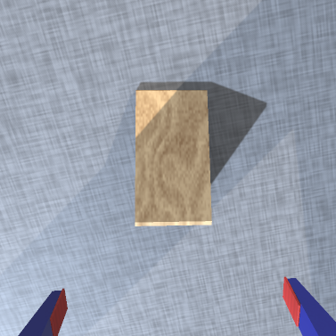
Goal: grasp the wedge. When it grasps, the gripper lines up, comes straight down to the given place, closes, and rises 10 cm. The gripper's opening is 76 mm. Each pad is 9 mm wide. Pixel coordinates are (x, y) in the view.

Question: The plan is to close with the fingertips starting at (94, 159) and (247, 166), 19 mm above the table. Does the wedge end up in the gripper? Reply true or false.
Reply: true
